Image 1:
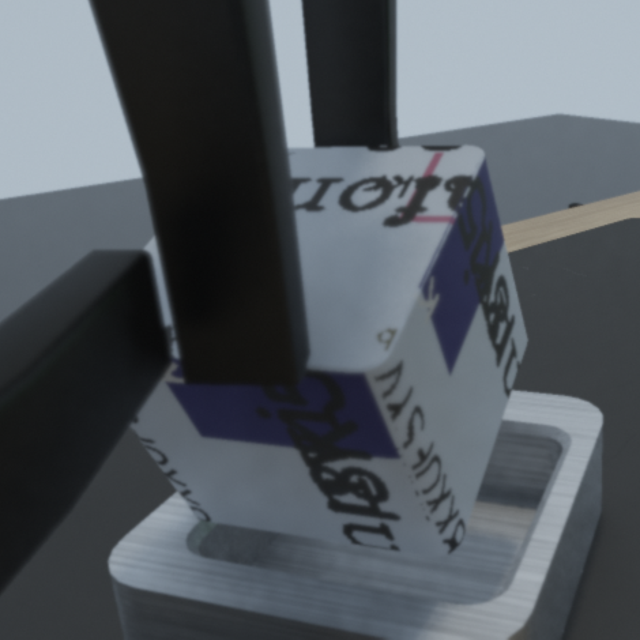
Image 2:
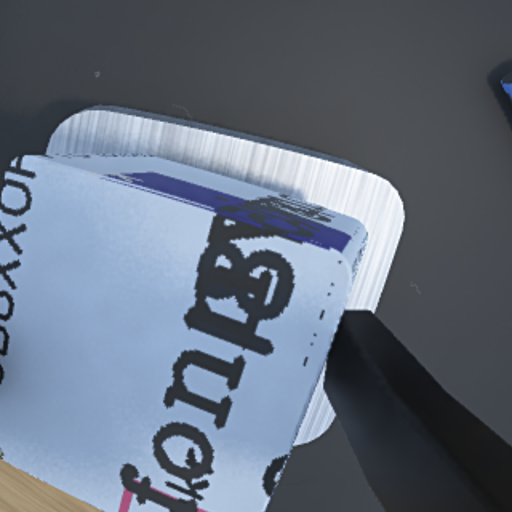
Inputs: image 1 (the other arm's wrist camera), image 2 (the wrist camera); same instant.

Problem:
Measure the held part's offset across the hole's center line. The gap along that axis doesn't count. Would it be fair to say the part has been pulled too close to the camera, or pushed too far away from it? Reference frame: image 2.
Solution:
pulled
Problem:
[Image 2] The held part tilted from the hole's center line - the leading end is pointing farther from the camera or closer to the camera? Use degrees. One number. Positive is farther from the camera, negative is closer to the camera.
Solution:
13
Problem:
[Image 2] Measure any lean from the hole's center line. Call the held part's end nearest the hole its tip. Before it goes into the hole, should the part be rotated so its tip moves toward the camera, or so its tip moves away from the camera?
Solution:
It should be rotated so its tip moves toward the camera.
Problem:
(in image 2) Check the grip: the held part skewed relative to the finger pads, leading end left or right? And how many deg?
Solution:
22 degrees right
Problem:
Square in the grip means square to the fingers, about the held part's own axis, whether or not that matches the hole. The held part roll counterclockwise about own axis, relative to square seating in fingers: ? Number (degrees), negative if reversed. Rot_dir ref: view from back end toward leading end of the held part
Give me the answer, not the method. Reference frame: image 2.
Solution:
-14
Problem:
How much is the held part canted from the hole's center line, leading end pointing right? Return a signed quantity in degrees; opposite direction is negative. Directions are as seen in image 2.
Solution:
20
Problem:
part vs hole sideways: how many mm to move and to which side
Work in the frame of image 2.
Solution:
5.4 mm, left
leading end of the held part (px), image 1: [369, 420]
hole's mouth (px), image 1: [395, 482]
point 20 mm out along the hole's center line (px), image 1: [389, 397]
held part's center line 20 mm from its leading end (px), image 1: [340, 354]
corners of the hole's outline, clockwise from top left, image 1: [183, 546], [332, 403], [567, 431], [491, 602]
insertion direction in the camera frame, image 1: [0.03, 0.94, 0.33]
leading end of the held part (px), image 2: [215, 302]
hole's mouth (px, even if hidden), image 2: [193, 304]
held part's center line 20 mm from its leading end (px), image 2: [186, 323]
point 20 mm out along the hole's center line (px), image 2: [198, 338]
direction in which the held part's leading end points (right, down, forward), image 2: [0.38, -0.27, 0.88]
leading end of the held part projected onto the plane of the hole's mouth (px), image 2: [211, 284]
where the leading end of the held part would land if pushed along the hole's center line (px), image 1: [374, 471]
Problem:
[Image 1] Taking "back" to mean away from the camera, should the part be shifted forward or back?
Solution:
forward
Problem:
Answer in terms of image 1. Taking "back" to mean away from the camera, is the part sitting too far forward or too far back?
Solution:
too far back
